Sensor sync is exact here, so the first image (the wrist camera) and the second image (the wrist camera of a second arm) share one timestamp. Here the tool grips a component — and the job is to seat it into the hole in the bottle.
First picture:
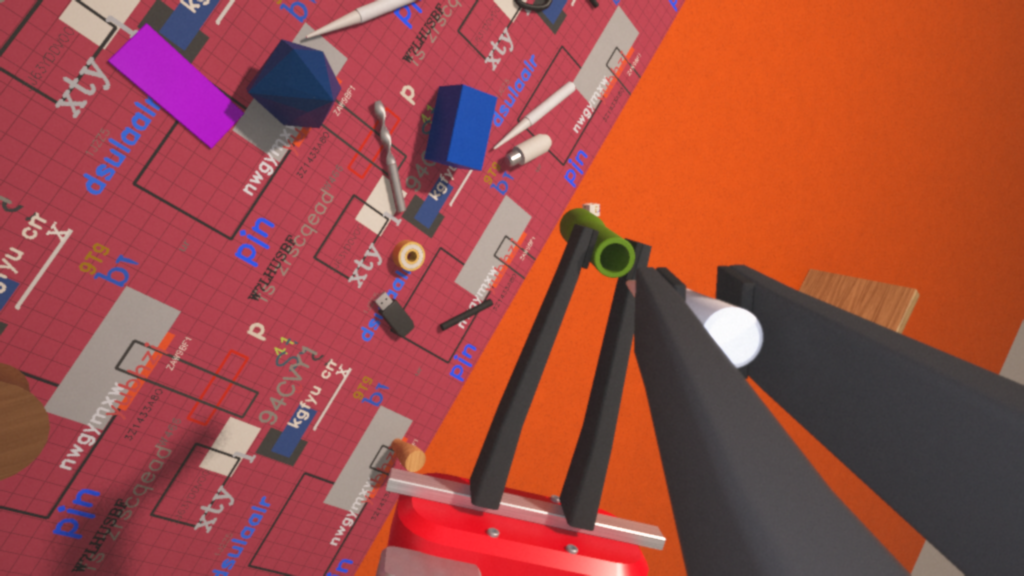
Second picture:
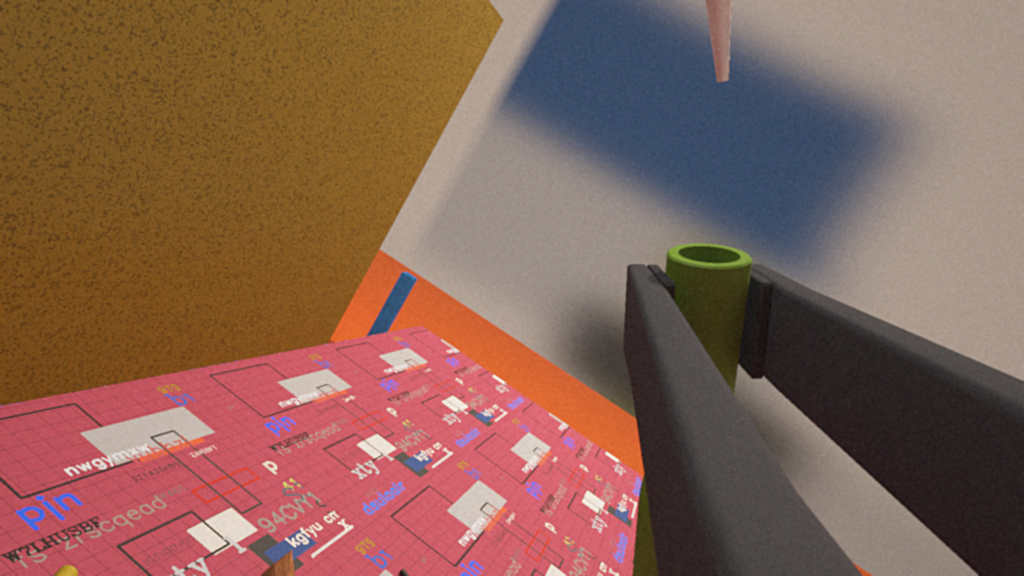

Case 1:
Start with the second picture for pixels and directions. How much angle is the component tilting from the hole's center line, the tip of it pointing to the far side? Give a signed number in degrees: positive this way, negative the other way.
-4
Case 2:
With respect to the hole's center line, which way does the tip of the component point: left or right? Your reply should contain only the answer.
right
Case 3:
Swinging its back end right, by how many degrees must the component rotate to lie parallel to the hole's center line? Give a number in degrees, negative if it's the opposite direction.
9
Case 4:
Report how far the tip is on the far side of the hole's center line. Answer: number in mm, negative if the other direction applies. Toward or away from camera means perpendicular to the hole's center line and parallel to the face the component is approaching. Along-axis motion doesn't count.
-3
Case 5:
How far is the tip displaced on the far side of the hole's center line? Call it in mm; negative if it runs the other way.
-3
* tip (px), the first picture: [628, 283]
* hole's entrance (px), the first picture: [614, 258]
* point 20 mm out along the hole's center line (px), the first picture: [627, 268]
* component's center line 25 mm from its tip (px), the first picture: [642, 290]
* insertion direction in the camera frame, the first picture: [-0.07, -0.24, 0.97]
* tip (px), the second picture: [722, 81]
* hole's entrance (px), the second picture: [708, 254]
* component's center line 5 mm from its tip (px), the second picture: [721, 51]
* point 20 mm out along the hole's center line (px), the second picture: [720, 153]
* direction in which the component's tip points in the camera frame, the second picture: [0.13, 0.97, 0.22]
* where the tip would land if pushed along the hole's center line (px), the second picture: [703, 258]
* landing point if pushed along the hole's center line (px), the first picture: [608, 263]
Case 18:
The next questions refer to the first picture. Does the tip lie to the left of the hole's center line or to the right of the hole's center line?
left
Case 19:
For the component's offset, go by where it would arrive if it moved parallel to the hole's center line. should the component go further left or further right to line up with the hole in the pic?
further right
